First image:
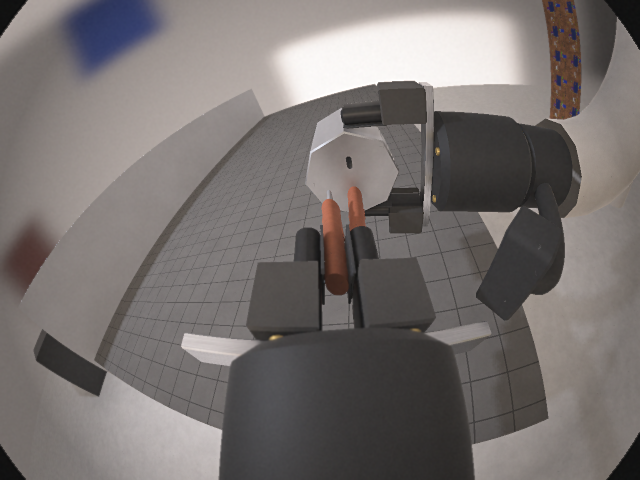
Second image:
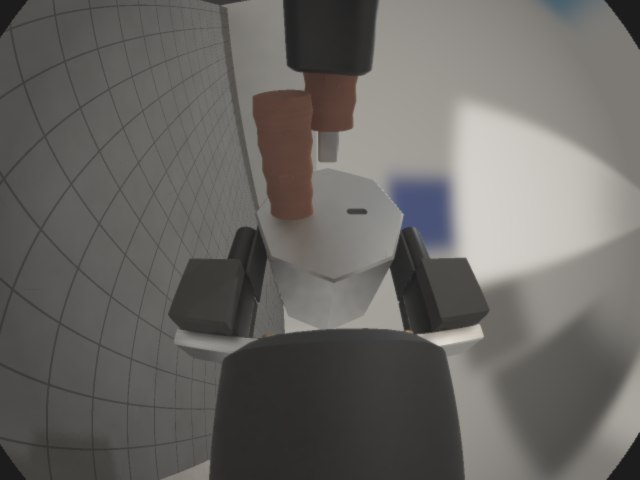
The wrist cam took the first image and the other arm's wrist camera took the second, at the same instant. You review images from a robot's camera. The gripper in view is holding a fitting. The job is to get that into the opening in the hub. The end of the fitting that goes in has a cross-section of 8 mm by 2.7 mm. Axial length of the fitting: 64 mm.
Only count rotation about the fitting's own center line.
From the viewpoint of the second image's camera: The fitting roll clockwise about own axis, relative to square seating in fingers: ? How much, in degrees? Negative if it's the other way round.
-13
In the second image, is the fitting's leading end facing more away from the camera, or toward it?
away
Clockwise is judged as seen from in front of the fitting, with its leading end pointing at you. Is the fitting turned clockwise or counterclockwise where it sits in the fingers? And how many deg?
clockwise, 13 deg
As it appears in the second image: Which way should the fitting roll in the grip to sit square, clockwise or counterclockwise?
clockwise
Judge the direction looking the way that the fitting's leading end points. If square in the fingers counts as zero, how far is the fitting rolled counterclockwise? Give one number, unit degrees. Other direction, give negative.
+13
